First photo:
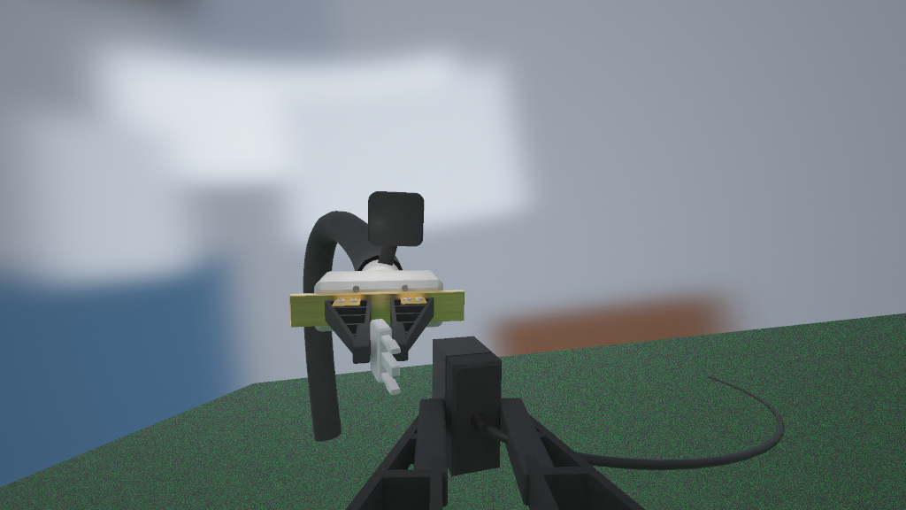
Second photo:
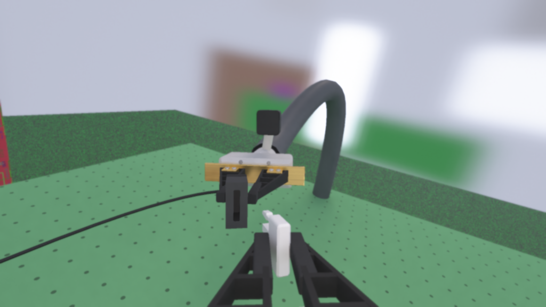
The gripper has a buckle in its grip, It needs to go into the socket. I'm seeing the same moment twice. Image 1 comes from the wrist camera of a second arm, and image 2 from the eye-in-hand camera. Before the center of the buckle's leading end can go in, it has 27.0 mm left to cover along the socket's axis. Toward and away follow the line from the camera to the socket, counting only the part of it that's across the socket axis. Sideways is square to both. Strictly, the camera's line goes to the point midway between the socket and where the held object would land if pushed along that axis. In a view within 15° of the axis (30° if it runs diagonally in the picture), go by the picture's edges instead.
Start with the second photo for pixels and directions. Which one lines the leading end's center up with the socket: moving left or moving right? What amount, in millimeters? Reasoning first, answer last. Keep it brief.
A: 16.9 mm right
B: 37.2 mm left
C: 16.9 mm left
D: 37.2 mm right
Leading end at (265,226), socket at (236,205)
Gap along the axis ≈ 27.0 mm
Pushed straight in, it lands at (260,210)
Its miss has a component of 23.1 px right
Scale that way ≈ 1.37 px/mm
Offset = 23.1 / 1.37 = 16.9 mm
So: C
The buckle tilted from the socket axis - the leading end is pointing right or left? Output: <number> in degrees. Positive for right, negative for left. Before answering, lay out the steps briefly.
Leading end at (265,226)
30 mm back along its center line: (282,248)
If it were straight, that would be at (272,253)
The difference has a component of 9.8 px right
At about 1.98 px/mm, that's 9.8 / 1.98 = 4.9 mm
Its back end leans asin(4.9 / 30) = 9° that way, so its leading end points left
So: -9
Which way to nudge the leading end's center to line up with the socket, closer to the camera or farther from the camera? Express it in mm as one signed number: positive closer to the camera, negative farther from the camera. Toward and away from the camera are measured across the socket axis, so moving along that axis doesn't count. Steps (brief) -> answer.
The second photo: leading end at (265,226), socket at (236,205)
The first photo: leading end at (395,371), socket at (453,383)
Let g be the gap along the axis, d the offset away from the second photo's camera, and s the offset to the right in the second photo
s ≈ 16.8 mm
In the second photo it looks 13.7 mm out along the axis: 0.35 g + 0.93 d - 0.13 s = 13.7
In the first photo it looks 18.4 mm out along the axis: 0.48 g - 0.65 d + 0.59 s = 18.4
Solving: g = 27.0 mm, d = 6.9 mm
So: +6.9
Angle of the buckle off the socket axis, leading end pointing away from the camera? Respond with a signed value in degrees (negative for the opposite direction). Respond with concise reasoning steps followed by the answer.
Leading end at (265,226)
30 mm back along its center line: (282,248)
If it were straight, that would be at (272,253)
The difference has a component of 2.3 px closer to the camera
At about 1.84 px/mm, that's 2.3 / 1.84 = 1.2 mm
Its back end leans asin(1.2 / 30) = 2° that way, so its leading end points farther from the camera
So: +2
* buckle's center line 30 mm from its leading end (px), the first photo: (378,346)
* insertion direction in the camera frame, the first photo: [0.28, 0.07, -0.96]
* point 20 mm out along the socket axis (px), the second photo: (236,216)
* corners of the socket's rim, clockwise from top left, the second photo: (233,190), (240,189), (239,221), (233,221)
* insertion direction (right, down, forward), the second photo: [-0.16, -0.13, 0.98]
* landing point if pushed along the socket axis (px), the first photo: (406,399)
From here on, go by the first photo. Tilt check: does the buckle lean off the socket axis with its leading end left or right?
right
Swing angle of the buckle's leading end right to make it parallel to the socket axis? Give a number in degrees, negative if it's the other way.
-6
